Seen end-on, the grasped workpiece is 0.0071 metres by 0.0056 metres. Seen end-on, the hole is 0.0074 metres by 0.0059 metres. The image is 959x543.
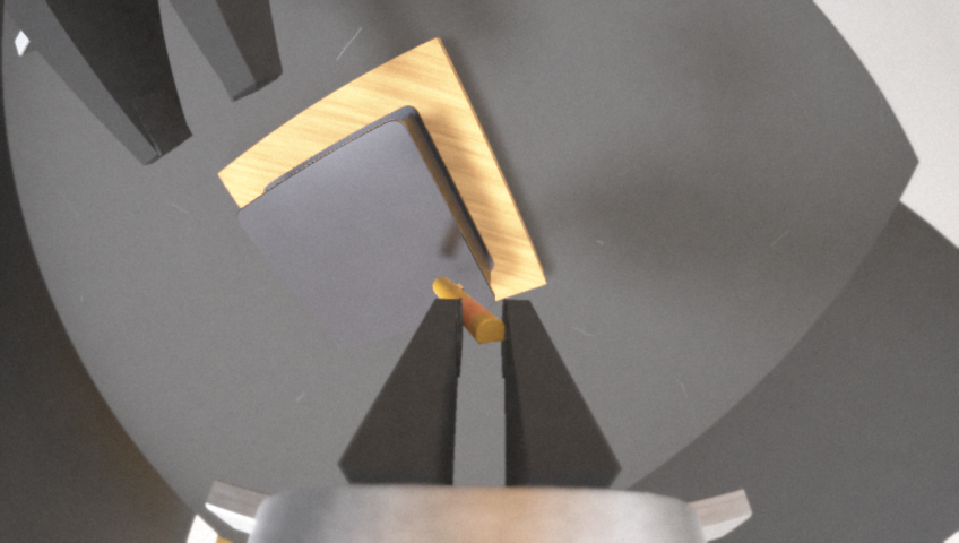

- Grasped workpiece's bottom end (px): (442, 286)
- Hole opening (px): (454, 289)
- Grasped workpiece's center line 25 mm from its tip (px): (457, 300)
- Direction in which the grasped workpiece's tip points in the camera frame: [-0.28, -0.14, 0.95]
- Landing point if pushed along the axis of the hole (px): (444, 270)
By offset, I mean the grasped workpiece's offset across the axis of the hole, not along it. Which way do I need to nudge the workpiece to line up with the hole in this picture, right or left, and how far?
Right, 4.7 mm
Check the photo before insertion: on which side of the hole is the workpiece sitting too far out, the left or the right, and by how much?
The left, 4.7 mm
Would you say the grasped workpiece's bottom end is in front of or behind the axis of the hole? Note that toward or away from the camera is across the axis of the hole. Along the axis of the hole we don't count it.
In front
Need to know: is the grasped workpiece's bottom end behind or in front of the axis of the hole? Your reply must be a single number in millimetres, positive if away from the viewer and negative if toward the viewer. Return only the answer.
-9.0
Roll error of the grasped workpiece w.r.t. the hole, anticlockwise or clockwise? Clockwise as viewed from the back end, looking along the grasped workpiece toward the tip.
Clockwise
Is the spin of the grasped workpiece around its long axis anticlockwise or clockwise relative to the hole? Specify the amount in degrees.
24 deg clockwise
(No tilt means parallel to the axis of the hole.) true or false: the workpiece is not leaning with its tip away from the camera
false
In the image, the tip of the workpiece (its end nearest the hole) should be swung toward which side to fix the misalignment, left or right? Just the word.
right
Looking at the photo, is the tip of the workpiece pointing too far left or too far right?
It's pointing too far left.
